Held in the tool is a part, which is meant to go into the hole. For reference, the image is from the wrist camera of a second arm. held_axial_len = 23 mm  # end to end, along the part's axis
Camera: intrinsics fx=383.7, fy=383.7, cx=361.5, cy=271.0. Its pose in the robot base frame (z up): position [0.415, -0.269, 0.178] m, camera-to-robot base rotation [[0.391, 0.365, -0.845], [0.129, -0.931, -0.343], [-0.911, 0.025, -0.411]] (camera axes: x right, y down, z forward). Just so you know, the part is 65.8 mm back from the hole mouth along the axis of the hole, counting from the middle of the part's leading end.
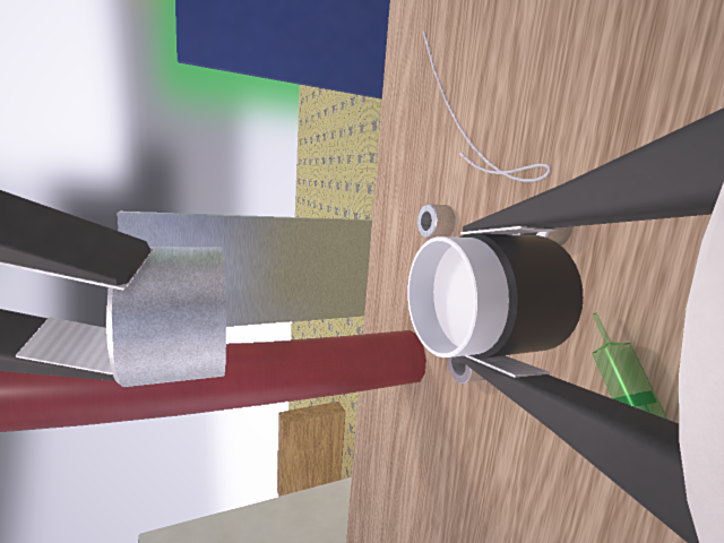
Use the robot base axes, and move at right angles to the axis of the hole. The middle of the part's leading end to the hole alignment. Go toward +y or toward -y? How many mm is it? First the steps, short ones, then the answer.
Move toward the bottom of the picture ≈ -1.3 mm, along [0.45, -0.89, 0.02]
Move away from the viewer ≈ -2.0 mm, along [-0.89, -0.45, -0.03]
y: -1.3 × -0.89 + -2.0 × -0.45 = 2.1 mm
Final answer: +y, 2.1 mm
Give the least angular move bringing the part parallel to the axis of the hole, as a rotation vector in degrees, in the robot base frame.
[0, 0, 0]
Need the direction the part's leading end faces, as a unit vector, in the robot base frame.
[0.03, 0.00, -1.00]
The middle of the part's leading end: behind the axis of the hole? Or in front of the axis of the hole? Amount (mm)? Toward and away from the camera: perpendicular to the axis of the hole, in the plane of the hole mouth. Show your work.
Leading end at (222, 310), hole at (436, 296)
Gap along the axis ≈ 65.8 mm
Pushed straight in, it lands at (433, 300)
Its miss has a component of 3.3 px away from the viewer
Scale that way ≈ 1.7 px/mm
Offset = 3.3 / 1.7 = 1.9 mm
Final answer: behind, 1.9 mm
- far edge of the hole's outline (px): (409, 298)
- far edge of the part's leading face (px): (219, 310)
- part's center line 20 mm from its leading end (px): (135, 315)
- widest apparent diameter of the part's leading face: 129 px
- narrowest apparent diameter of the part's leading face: 7 px
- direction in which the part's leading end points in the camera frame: [0.92, -0.01, 0.39]
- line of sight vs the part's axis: 87°
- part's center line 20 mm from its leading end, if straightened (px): (135, 315)
